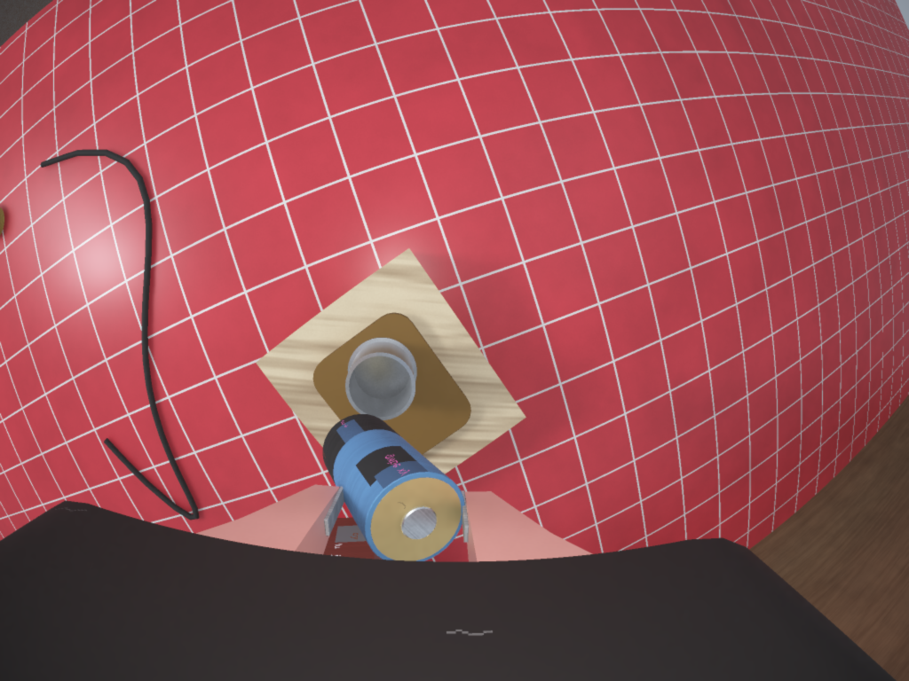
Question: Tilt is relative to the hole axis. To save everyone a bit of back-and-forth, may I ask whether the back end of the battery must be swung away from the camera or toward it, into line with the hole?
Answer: Away
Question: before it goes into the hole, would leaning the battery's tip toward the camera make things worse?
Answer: no
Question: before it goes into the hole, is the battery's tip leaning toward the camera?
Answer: no
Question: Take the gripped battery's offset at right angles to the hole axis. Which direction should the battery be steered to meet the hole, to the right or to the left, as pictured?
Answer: It should be steered to the right.
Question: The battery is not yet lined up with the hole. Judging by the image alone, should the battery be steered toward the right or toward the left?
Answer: Toward the right
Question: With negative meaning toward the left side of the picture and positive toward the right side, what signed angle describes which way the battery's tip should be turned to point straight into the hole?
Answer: +19.2°
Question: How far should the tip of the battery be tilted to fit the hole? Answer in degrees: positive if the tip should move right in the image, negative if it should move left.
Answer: +19.2°
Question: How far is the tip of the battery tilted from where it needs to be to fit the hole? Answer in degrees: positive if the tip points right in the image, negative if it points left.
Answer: -19.2°
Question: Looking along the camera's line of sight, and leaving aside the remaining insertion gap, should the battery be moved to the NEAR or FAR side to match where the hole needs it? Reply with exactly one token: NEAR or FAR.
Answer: NEAR
